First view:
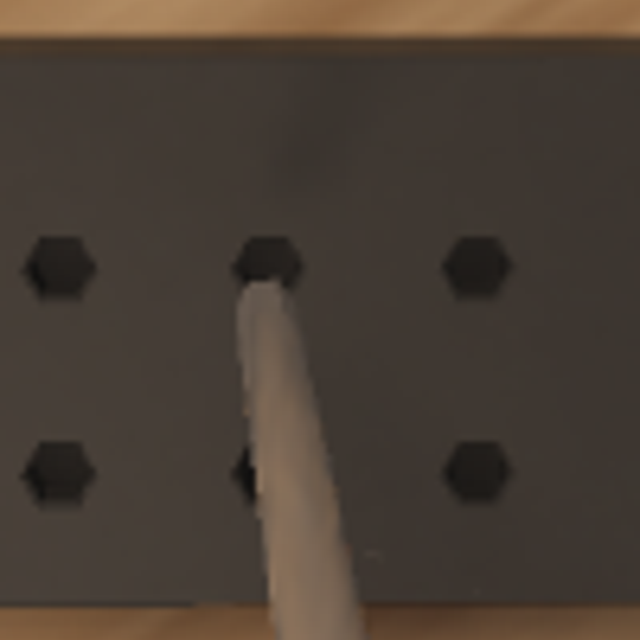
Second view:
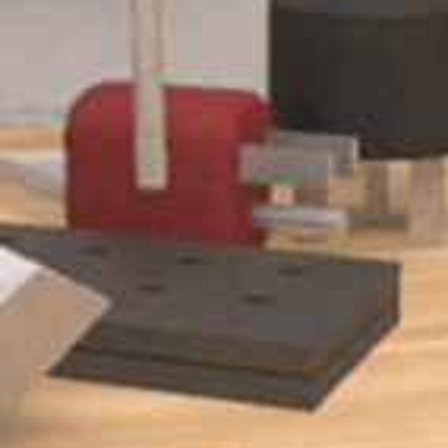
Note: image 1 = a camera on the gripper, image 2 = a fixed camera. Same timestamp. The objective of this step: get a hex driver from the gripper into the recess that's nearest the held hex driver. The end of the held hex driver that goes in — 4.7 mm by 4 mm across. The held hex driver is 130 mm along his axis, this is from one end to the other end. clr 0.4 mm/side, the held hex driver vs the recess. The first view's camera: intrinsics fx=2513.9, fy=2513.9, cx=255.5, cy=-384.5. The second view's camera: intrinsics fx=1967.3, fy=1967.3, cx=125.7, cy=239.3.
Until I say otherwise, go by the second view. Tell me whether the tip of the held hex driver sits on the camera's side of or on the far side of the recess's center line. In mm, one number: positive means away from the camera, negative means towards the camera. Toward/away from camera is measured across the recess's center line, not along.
-1.4

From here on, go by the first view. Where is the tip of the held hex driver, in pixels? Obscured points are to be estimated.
[265, 306]

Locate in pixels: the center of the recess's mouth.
[269, 270]

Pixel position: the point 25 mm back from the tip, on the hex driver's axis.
[281, 403]

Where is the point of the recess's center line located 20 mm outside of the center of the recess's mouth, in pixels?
[274, 334]

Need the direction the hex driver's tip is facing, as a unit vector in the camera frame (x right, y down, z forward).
[-0.04, 0.01, 1.00]

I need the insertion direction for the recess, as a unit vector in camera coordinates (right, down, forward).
[-0.01, 0.02, 1.00]

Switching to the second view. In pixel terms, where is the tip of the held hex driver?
[151, 186]

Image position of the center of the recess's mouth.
[152, 286]

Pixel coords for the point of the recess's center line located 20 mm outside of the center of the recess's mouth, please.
[150, 163]

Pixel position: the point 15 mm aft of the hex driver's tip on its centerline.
[148, 91]

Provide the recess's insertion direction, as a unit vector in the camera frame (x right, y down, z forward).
[0.01, 0.96, 0.26]

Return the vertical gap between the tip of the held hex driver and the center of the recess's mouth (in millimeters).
16.6

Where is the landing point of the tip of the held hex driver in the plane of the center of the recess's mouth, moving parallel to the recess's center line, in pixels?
[152, 289]

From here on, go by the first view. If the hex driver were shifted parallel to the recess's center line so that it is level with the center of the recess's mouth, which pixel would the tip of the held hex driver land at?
[261, 255]
